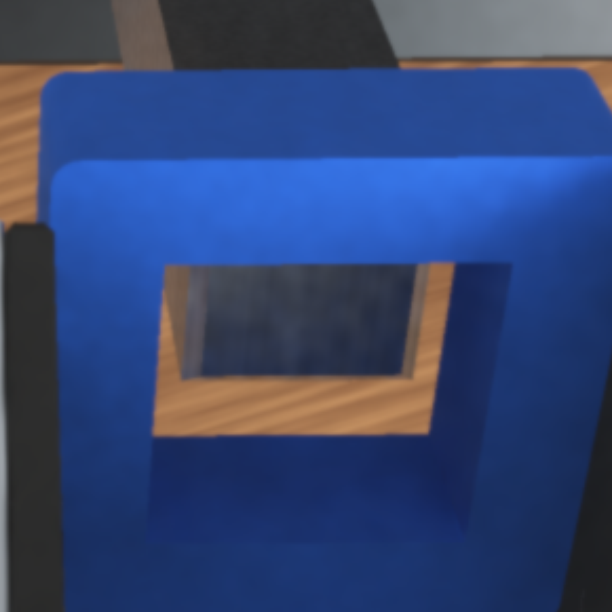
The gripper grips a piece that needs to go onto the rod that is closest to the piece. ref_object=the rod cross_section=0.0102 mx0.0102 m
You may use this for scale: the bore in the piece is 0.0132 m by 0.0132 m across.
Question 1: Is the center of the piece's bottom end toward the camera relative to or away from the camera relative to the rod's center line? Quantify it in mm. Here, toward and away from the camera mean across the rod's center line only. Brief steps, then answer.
Leading end at (292, 306), rod at (310, 289)
Gap along the axis ≈ 0.2 mm
Pushed straight on, it lands at (291, 303)
Its miss has a component of 8.1 px away from the camera
Scale that way ≈ 19.9 px/mm
Offset = 8.1 / 19.9 = 0.4 mm
Final answer: away, 0.4 mm
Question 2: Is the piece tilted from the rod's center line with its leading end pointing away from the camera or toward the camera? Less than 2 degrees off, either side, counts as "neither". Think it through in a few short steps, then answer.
Leading end at (292, 306)
10 mm back along its center line: (329, 437)
If it were straight, that would be at (328, 439)
The difference has a component of 1.5 px toward the camera
At about 20.83 px/mm, that's 1.5 / 20.83 = 0.1 mm
Its rear end leans asin(0.1 / 10) = 1° that way, so its leading end points away from the camera
Final answer: neither
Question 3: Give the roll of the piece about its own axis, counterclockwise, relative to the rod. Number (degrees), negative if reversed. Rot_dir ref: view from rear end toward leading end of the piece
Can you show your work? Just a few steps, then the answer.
Across its leading end, its midline runs from (33, 307) to (552, 304)
Matched to the rod, that would run from (33, 307) to (552, 304)
So it's rolled about 0°
Final answer: 0
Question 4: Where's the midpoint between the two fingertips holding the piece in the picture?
(311, 331)
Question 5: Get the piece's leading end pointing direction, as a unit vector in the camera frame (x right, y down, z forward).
[0.01, -0.58, 0.81]
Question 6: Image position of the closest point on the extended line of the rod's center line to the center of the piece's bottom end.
(311, 292)
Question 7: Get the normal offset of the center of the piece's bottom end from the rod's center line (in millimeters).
1.0 mm
